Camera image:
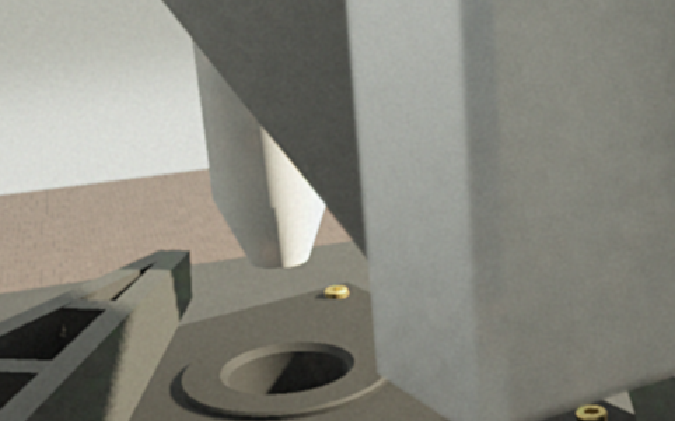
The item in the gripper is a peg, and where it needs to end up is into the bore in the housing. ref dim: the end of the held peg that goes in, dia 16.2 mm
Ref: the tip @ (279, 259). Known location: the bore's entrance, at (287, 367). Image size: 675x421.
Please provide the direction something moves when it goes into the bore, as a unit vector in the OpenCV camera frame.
[0.07, 0.94, 0.34]

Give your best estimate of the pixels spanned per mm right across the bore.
6.9

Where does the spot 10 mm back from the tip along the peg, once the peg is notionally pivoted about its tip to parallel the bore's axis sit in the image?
(271, 190)

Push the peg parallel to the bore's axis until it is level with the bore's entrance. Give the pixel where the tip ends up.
(291, 366)
